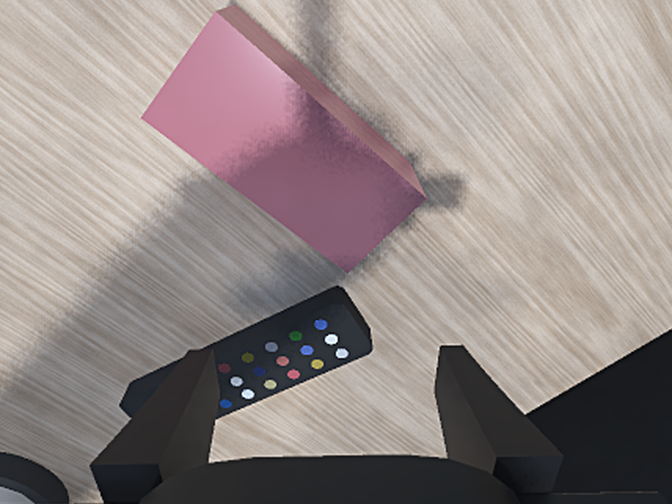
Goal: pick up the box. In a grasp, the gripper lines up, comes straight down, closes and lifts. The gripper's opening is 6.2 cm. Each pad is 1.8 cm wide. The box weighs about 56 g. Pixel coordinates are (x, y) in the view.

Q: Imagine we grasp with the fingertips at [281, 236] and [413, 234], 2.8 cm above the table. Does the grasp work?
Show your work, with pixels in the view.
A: Way in: clear.
The fingers overlap it by 1.6 cm from their tips.
They meet a corner or a slope.
That's too steep for friction to hold.
Answer: No.
